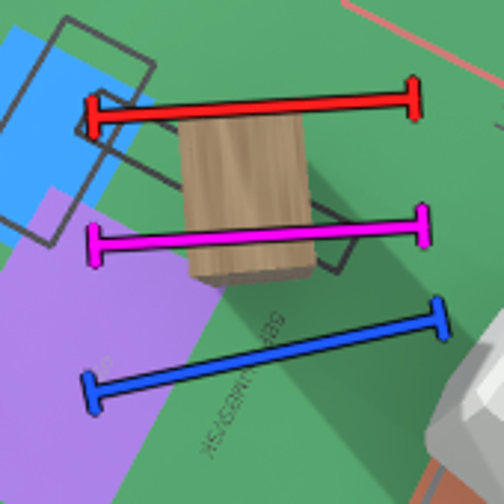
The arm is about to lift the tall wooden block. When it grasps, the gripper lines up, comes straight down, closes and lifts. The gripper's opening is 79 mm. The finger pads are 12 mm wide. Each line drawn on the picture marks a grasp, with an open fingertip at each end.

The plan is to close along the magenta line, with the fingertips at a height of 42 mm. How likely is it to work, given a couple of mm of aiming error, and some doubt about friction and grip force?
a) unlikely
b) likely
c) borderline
b
